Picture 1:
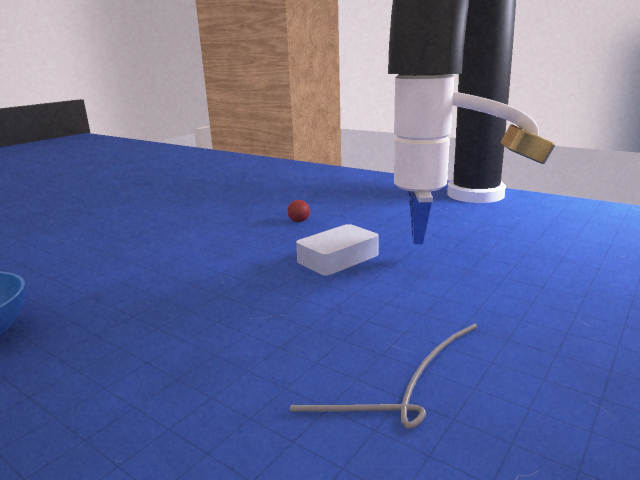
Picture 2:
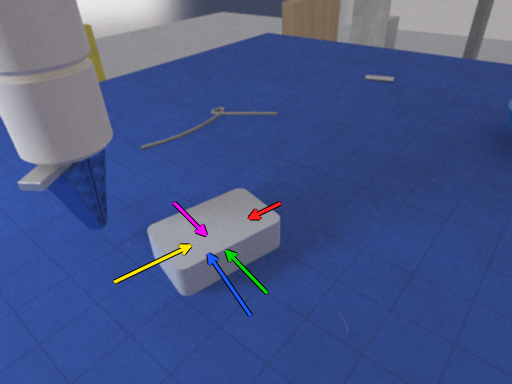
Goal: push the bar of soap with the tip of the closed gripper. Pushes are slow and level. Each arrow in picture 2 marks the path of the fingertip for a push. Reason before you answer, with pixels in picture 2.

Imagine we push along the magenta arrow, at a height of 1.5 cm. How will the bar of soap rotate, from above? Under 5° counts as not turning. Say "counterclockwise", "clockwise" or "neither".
Center of mass: [216, 236]
Path: [174, 203] to [205, 234]
Looking along the push, its line passes 0.6 cm right of the center of mass.
Pushing on the right turns it counterclockwise.
Answer: counterclockwise
